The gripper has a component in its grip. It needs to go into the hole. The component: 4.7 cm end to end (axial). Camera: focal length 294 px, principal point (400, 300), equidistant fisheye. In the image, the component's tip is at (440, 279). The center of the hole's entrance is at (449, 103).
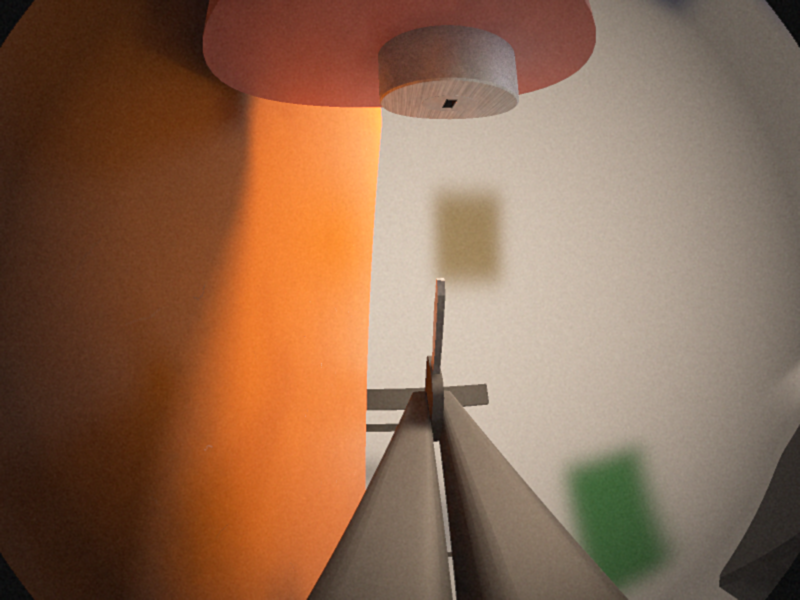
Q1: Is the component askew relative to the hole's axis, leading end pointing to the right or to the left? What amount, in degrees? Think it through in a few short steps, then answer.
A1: Leading end at (440, 279)
30 mm back along its center line: (434, 382)
If it were straight, that would be at (437, 382)
The difference has a component of 3.7 px to the left
At about 3.57 px/mm, that's 3.7 / 3.57 = 1.0 mm
Its rear end leans asin(1.0 / 30) = 2° that way, so its leading end points to the right
Final answer: 2 degrees right

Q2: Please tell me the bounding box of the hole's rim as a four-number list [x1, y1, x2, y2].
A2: [441, 98, 457, 108]

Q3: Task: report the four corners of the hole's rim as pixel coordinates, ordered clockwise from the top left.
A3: (446, 98), (457, 99), (452, 108), (441, 107)

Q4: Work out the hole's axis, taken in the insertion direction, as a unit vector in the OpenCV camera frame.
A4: [-0.04, -0.93, -0.35]

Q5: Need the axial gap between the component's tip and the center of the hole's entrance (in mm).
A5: 41.0
